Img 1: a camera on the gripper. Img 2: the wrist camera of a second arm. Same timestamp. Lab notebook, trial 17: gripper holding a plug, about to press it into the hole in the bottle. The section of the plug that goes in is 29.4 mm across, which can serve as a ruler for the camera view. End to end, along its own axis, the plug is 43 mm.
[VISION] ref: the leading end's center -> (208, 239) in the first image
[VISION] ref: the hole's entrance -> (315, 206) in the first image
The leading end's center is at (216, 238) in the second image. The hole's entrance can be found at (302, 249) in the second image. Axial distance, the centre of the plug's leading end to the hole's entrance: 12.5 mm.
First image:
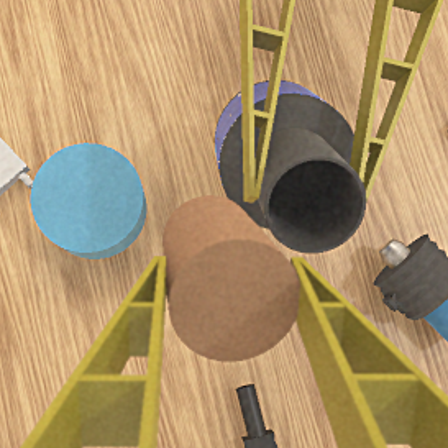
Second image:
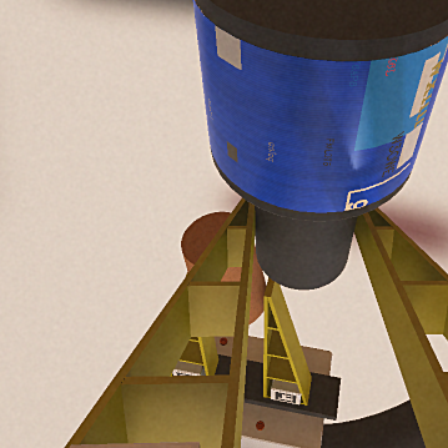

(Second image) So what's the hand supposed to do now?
Swing the plug's tail end 6° to the left and 2° away from the viewer, pivoting on its leading end. Move the plug 31 mm to the right and 15 mm toward the viewer. Then push it straight in.
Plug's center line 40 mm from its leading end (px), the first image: (233, 296)
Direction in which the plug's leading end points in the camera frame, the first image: [-0.16, -0.34, 0.93]
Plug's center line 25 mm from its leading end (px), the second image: (226, 274)
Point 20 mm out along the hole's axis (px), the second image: (299, 279)
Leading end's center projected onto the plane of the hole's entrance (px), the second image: (213, 218)
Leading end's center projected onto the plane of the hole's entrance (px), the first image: (206, 225)
